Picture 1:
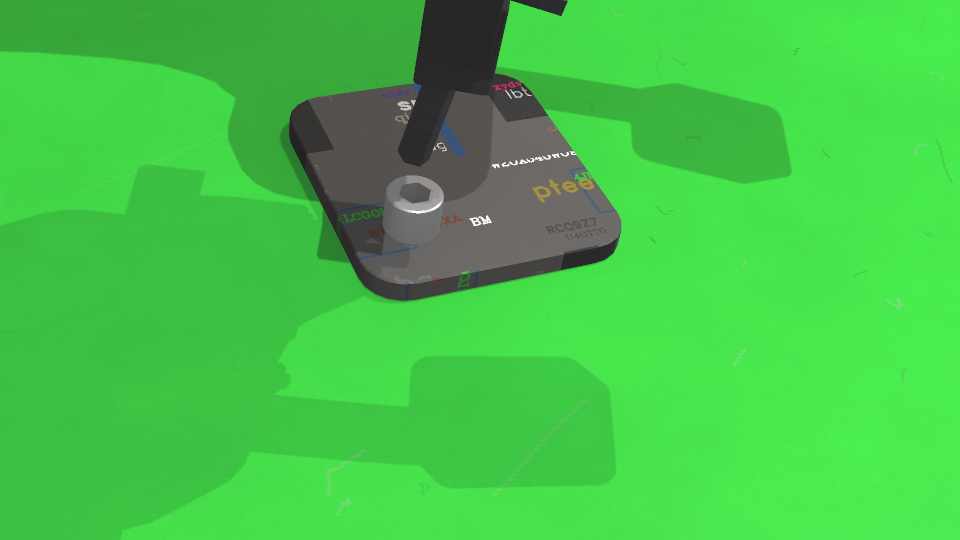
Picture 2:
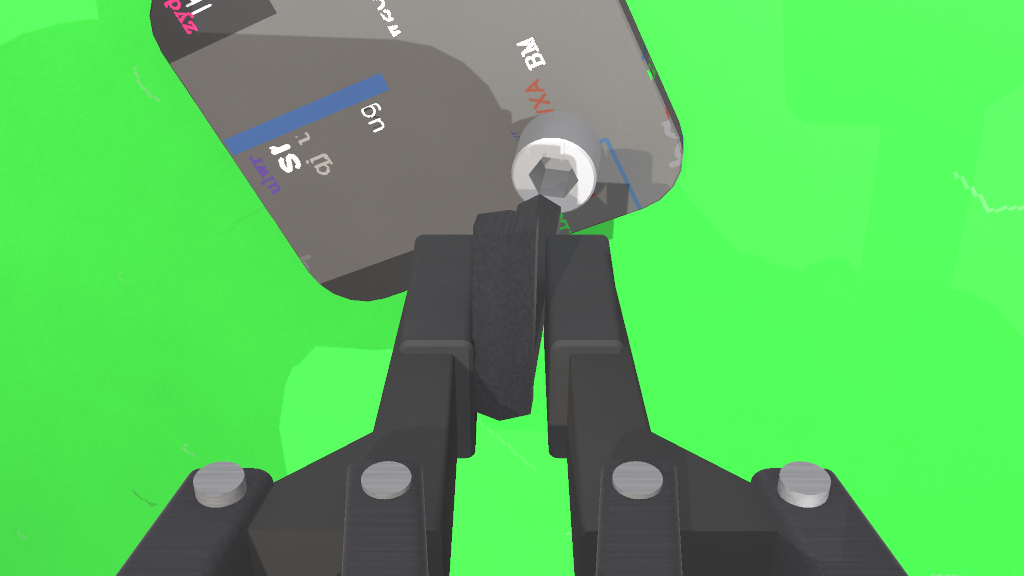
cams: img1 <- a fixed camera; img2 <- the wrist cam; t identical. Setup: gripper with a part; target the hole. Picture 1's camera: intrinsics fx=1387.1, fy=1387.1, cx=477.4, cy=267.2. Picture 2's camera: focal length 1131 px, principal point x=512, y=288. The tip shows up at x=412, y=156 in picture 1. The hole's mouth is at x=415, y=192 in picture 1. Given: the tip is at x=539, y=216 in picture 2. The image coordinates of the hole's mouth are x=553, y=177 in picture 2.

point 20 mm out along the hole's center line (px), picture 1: x=423, y=125
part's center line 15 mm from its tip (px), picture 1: x=430, y=108
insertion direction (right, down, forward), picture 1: [-0.12, 0.73, 0.67]
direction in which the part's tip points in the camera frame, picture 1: [-0.30, 0.67, 0.68]
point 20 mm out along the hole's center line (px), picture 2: x=539, y=242
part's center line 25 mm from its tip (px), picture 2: x=525, y=279
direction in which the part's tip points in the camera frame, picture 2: [0.10, -0.40, 0.91]
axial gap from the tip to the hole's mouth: 10 mm
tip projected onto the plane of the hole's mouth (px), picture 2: x=546, y=185
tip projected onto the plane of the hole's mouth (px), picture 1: x=408, y=188

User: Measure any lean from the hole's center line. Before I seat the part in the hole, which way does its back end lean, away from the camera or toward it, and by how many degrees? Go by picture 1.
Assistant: Toward the camera, by 2 degrees.

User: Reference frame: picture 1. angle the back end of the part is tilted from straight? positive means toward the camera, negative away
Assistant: +2°

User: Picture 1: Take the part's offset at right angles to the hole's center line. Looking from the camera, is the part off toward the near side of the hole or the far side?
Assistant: Far side

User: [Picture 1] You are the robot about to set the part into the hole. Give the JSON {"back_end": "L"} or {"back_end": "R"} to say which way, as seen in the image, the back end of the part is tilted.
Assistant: {"back_end": "R"}

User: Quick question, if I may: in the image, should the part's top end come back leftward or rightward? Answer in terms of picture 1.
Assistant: It should come back 11° leftward.

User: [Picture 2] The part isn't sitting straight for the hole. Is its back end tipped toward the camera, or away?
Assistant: Toward

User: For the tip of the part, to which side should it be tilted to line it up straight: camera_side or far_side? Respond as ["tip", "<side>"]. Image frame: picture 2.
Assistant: ["tip", "camera_side"]
